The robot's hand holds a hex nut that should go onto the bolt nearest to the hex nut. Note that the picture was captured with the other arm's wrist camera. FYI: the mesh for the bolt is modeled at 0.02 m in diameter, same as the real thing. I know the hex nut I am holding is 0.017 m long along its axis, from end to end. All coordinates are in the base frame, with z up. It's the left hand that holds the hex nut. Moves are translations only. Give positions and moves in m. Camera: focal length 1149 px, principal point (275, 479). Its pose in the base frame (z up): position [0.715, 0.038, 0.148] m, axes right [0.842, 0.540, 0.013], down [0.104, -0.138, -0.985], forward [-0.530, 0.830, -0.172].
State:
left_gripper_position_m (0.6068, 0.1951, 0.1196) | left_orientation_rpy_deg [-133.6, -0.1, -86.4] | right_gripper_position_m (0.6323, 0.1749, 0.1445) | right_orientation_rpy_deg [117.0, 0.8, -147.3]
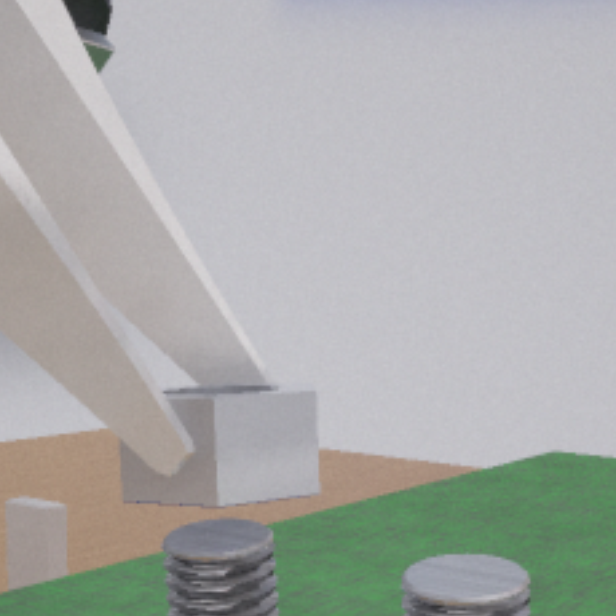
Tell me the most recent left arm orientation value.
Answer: [-133.6, -0.1, -86.4]
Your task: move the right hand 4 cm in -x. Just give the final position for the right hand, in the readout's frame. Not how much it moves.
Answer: (0.5923, 0.1749, 0.1445)
